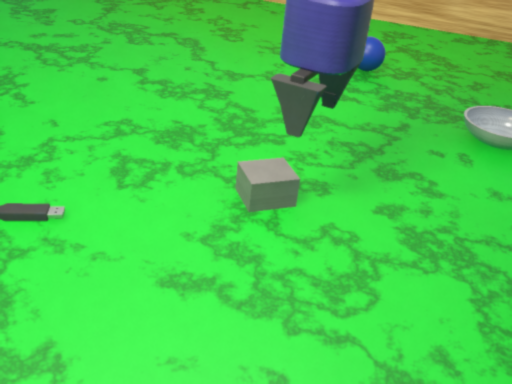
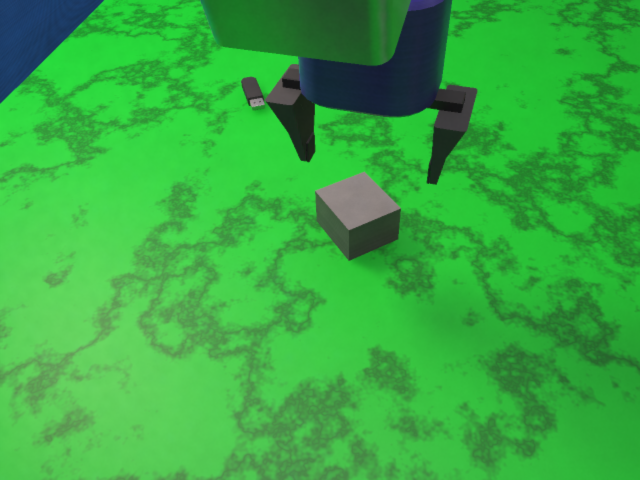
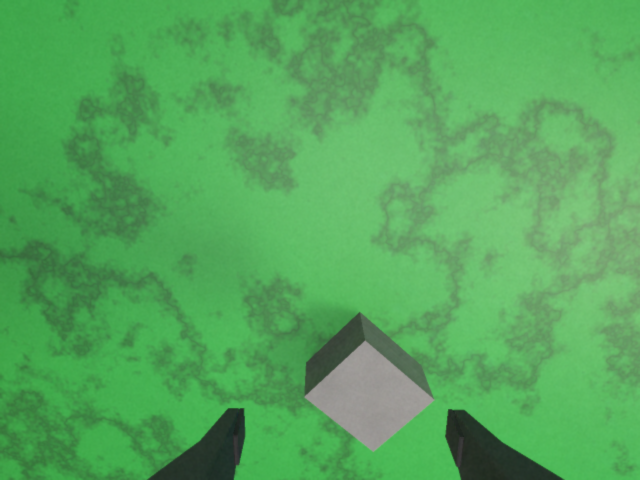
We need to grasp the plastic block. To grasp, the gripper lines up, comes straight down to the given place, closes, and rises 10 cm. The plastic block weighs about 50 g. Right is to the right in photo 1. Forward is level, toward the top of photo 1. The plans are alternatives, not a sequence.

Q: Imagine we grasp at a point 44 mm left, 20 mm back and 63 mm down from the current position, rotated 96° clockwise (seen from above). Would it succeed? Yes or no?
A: No

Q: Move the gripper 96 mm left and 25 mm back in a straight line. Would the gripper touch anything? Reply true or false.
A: false

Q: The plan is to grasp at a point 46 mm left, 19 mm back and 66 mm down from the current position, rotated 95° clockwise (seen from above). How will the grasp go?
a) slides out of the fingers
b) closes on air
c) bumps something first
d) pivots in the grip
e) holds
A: a

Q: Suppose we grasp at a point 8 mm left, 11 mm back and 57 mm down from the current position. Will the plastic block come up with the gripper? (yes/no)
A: no

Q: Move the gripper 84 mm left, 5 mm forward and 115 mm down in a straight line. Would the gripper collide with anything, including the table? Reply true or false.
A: true

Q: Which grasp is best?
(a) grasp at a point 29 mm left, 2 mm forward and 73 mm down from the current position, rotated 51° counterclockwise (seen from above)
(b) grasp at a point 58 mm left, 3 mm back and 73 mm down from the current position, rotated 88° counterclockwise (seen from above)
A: (a)

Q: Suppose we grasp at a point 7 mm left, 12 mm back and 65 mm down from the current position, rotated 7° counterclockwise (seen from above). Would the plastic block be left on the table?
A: Yes

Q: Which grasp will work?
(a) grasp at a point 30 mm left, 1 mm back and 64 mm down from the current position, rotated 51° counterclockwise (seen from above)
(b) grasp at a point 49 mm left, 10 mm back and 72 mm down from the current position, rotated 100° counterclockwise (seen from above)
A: (a)

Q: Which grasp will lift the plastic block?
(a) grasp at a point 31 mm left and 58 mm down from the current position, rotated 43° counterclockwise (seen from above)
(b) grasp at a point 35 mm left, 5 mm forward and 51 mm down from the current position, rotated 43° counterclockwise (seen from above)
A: (a)
